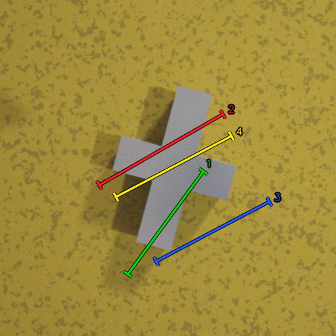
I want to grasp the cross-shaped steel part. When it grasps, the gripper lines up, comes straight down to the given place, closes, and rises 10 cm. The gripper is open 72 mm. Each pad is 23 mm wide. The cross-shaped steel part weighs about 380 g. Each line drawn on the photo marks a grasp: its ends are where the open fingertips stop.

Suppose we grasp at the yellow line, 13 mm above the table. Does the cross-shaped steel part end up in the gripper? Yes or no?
Yes
